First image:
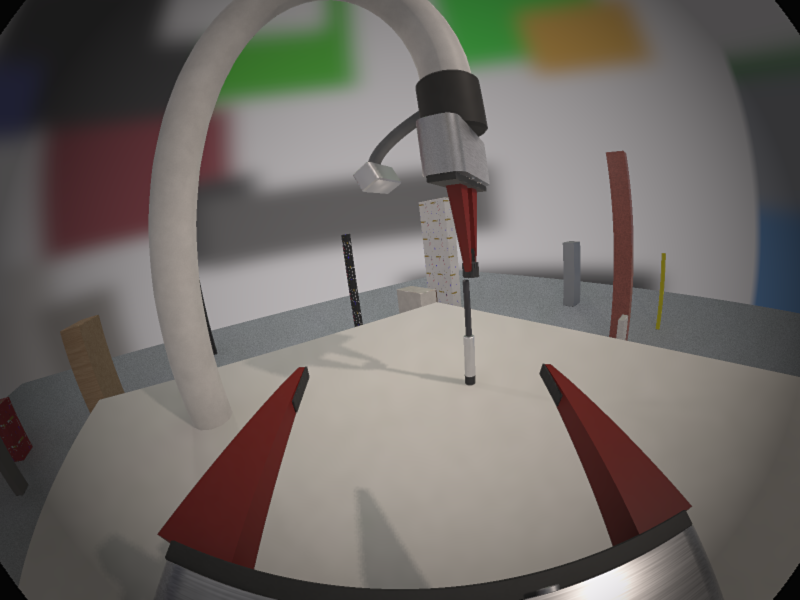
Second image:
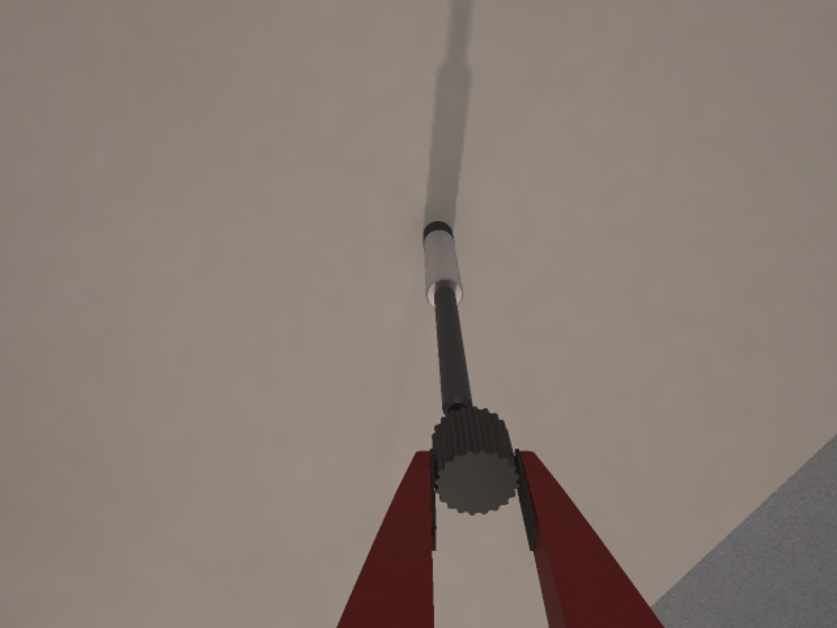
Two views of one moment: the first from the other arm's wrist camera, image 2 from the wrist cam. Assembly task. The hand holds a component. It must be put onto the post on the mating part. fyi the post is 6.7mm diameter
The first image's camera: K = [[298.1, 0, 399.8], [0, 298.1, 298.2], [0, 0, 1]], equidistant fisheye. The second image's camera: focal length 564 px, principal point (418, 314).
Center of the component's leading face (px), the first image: (471, 276)
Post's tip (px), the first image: (465, 279)
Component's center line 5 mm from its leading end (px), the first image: (470, 271)
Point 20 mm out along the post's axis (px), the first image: (464, 259)
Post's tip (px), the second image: (458, 411)
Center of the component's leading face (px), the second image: (469, 437)
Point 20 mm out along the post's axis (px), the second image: (465, 477)
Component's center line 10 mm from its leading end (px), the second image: (475, 469)
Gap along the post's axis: 2.4 mm
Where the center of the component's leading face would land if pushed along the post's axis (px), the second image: (469, 430)
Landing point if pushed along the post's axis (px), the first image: (471, 279)

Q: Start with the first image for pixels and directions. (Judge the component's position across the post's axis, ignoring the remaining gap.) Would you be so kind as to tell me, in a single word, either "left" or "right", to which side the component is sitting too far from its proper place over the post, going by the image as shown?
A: right

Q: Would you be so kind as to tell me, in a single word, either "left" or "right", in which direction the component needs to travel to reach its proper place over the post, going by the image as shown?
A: left

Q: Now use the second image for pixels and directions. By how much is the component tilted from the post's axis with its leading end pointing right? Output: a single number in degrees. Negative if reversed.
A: -1

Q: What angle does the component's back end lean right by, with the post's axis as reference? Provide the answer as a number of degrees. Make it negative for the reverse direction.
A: 1
